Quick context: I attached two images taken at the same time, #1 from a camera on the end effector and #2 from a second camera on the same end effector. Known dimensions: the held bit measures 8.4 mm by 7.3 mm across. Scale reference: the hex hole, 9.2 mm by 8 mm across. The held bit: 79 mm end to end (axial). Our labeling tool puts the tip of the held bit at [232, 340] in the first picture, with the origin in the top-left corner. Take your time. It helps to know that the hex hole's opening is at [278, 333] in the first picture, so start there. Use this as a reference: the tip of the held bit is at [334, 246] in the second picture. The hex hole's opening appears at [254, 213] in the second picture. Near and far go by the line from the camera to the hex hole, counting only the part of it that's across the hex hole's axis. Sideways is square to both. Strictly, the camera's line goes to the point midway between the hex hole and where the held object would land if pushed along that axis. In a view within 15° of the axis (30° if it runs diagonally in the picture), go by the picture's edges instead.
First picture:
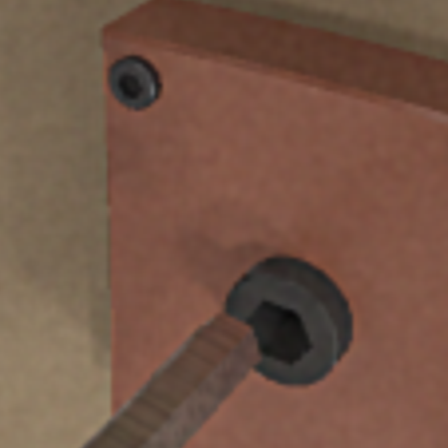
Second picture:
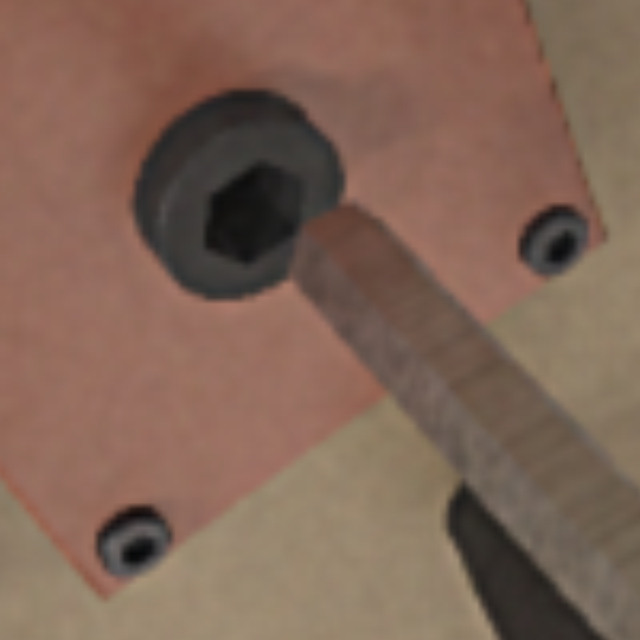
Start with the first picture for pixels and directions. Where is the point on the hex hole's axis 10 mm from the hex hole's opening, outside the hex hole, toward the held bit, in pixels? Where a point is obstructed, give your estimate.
[239, 376]
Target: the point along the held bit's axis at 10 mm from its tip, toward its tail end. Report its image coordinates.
[190, 385]
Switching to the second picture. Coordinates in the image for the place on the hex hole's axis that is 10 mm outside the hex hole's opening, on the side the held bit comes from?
[315, 284]
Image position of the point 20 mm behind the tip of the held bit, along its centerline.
[476, 402]
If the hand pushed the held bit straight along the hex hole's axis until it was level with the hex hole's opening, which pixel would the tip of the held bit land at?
[296, 204]
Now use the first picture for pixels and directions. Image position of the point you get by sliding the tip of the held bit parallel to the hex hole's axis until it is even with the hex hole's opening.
[256, 314]
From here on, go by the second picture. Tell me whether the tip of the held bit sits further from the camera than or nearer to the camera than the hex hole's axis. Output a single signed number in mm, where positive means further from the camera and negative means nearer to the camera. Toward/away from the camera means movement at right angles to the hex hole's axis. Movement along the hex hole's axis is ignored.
+2.1
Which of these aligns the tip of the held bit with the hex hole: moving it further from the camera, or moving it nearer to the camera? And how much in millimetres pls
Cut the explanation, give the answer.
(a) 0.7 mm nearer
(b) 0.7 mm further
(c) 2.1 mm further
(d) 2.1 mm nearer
d
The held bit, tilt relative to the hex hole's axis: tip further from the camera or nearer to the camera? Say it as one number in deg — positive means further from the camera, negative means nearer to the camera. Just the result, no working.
0
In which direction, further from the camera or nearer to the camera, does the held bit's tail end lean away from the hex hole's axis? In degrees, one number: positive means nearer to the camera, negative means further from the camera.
0
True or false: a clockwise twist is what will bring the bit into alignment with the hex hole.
False
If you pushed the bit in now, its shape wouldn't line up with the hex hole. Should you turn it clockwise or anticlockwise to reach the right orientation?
Turn it anticlockwise.
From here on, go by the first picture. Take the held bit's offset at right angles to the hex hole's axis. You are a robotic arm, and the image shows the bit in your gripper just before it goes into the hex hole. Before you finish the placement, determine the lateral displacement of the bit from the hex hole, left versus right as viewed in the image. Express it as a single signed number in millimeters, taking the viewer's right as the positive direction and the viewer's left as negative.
-3.5 mm
